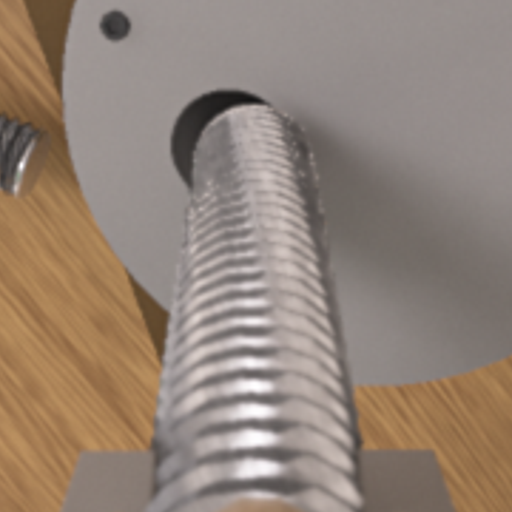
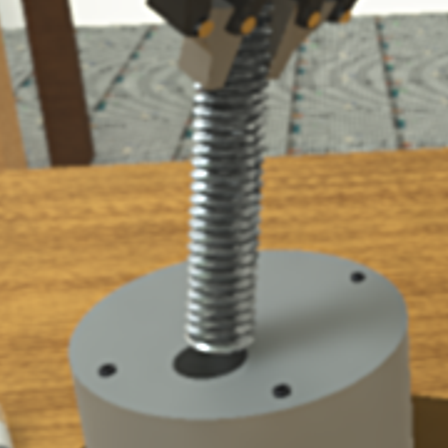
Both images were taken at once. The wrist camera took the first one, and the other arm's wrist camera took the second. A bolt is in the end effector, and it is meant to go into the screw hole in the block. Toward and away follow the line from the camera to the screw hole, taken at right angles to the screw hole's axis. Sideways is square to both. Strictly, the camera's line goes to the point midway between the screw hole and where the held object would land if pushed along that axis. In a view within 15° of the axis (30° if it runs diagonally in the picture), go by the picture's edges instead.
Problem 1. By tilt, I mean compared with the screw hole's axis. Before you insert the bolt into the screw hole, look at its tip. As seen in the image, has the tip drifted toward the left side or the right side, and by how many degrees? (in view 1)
The left side, 9 degrees
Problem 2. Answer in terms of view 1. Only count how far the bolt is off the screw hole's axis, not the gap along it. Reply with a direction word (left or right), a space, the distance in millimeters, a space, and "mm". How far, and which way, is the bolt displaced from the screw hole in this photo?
right 4.1 mm
